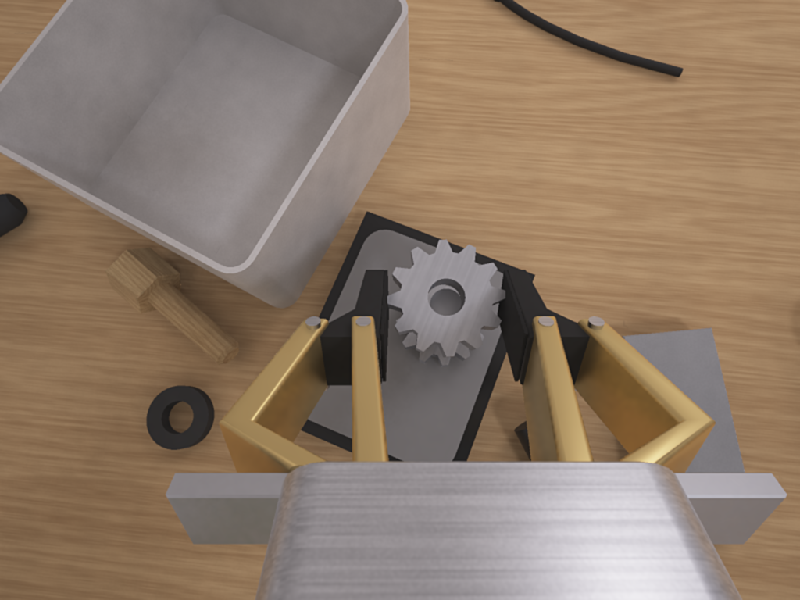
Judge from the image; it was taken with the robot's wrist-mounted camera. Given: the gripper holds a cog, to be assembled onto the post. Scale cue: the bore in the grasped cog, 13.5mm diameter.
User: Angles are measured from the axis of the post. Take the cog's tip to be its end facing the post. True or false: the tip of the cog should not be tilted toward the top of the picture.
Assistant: True
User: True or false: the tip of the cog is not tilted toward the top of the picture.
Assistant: False
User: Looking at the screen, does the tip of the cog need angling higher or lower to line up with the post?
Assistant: Lower
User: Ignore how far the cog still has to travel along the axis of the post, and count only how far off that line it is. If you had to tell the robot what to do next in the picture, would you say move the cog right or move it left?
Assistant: I'd say move it right.
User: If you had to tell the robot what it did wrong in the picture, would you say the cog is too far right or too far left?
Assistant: I'd say it's too far left.
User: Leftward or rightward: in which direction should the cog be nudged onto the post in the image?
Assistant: Rightward
